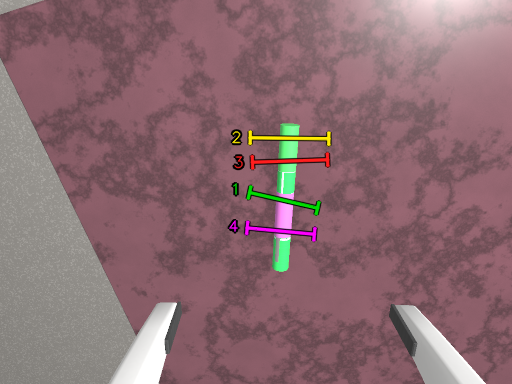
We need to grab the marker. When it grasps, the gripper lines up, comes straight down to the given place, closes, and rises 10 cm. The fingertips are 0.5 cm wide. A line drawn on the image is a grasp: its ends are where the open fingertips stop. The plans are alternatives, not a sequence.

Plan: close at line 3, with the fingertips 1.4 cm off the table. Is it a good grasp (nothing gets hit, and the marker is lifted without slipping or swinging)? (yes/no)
no

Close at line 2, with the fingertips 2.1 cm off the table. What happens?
The fingers miss it, and close on air.
